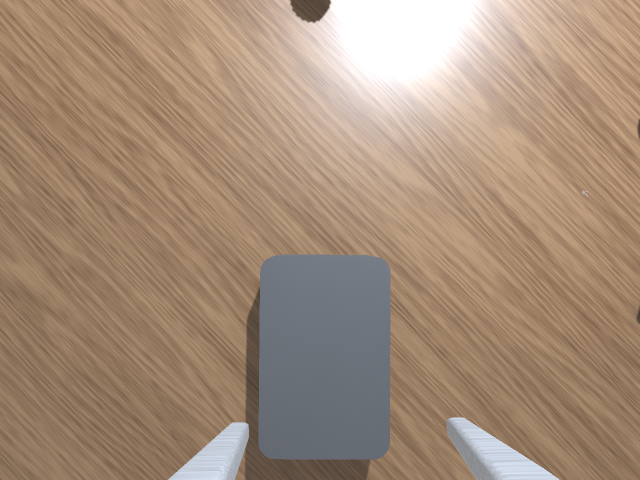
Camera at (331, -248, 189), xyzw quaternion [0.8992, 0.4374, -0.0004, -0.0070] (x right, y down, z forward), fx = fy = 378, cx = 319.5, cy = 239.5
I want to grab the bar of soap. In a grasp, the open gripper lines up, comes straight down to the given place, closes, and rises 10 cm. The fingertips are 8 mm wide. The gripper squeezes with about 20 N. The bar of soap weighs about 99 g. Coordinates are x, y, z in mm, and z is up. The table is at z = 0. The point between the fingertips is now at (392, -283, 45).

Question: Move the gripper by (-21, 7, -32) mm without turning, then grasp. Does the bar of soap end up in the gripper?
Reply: Yes.
